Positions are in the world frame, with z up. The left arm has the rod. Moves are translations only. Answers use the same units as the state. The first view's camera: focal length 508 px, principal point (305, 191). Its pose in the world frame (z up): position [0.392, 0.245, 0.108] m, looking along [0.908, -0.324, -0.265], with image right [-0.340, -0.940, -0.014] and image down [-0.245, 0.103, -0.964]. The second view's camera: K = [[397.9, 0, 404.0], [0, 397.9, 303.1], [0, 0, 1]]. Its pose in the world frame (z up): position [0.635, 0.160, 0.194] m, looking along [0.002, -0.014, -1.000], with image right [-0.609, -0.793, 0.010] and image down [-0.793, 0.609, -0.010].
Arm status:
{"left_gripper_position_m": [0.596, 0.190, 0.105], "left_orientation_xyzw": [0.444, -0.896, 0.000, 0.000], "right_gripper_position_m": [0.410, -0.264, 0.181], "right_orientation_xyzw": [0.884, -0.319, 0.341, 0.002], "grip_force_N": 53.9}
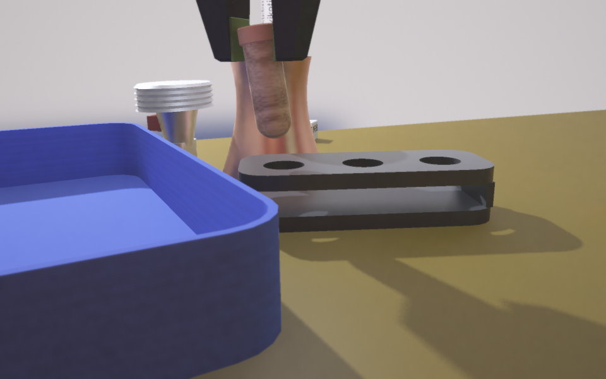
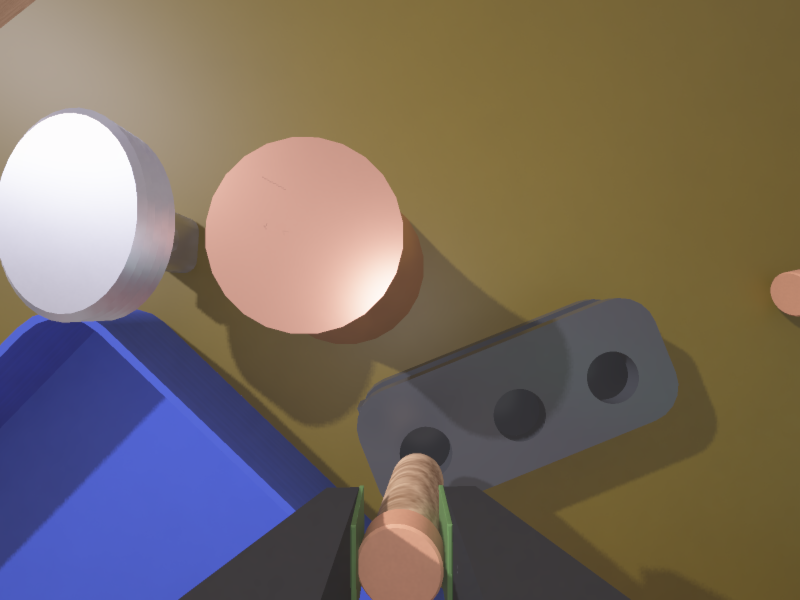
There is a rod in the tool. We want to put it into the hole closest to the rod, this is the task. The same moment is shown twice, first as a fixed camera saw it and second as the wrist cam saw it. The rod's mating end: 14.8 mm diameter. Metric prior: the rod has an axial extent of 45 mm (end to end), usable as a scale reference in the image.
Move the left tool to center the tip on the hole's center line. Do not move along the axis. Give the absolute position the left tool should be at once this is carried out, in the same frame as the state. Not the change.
[0.595, 0.187, 0.105]
